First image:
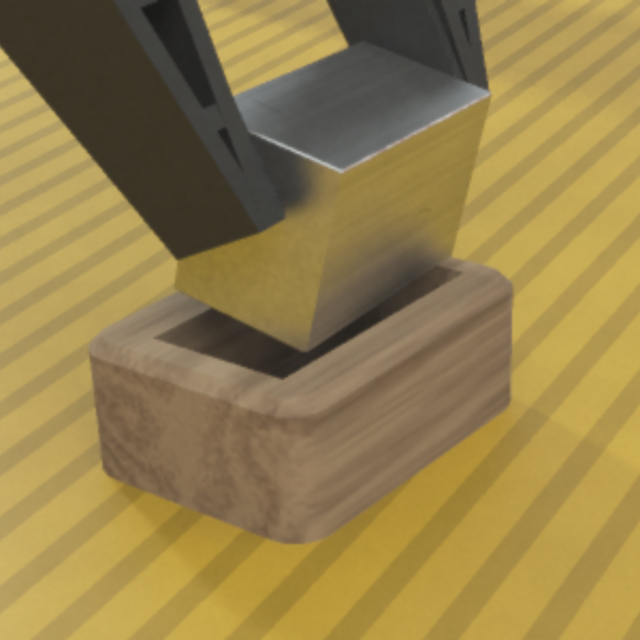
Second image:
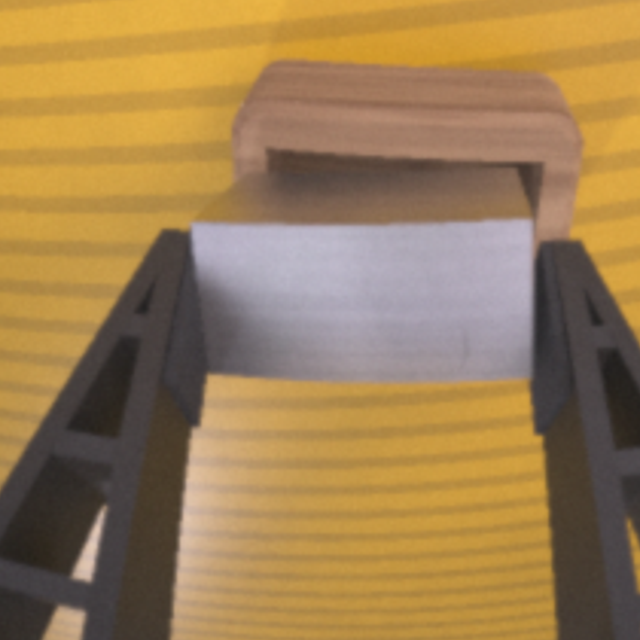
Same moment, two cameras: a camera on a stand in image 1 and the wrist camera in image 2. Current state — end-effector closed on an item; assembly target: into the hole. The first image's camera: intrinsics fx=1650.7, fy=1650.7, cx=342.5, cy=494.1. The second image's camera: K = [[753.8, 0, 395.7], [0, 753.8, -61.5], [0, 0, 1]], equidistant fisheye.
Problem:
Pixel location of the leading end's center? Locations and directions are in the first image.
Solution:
(319, 272)

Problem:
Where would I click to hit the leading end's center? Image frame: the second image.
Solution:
(382, 238)

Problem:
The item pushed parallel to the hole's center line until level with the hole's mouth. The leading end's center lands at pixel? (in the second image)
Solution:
(383, 226)

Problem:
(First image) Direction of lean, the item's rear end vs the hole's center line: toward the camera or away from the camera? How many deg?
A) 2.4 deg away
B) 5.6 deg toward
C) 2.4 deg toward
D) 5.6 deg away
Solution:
B

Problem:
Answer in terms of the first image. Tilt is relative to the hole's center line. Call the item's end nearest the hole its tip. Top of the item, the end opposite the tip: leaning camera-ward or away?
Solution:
Camera-ward

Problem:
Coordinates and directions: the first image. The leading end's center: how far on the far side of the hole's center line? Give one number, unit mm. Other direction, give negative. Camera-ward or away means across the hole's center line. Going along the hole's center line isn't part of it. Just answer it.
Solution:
+3.1

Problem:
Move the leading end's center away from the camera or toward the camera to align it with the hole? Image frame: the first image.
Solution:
Toward

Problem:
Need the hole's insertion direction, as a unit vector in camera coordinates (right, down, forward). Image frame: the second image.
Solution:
[0.03, -0.17, 0.99]

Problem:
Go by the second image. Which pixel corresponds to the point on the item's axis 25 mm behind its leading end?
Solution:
(364, 299)

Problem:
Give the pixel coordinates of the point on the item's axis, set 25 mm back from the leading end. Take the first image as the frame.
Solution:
(349, 120)

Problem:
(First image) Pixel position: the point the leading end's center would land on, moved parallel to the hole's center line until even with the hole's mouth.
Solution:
(320, 295)

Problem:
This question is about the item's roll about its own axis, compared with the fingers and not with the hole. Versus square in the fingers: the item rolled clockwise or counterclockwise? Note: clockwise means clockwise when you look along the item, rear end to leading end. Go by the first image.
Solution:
Counterclockwise

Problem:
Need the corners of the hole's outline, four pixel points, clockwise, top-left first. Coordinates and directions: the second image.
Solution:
(265, 147), (544, 162), (527, 284), (268, 270)

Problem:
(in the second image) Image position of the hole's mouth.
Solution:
(401, 222)

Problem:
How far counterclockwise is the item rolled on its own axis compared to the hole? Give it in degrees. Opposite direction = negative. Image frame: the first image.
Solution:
+6.0

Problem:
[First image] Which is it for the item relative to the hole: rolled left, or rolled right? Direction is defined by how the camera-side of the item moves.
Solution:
Right

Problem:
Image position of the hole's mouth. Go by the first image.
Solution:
(314, 304)

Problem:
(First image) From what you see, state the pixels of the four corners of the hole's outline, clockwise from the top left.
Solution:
(152, 338), (340, 240), (464, 272), (283, 379)

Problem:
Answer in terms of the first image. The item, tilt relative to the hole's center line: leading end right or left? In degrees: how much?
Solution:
Left, 12.2 deg

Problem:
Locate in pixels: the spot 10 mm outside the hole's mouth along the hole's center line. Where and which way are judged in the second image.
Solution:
(400, 254)

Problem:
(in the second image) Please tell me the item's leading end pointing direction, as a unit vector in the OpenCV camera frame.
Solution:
[0.08, 0.06, 1.00]

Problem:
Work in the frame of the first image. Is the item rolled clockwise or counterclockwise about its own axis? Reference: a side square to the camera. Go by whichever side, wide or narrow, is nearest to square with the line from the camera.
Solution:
Clockwise

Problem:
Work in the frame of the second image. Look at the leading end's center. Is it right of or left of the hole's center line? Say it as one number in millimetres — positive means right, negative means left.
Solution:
-3.0

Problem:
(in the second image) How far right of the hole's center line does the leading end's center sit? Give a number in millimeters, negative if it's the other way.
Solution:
-3.0

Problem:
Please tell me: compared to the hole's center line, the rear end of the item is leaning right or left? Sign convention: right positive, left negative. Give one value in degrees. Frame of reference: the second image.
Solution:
-3.5

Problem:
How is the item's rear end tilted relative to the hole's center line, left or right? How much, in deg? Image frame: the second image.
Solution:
Left, 3.5 deg
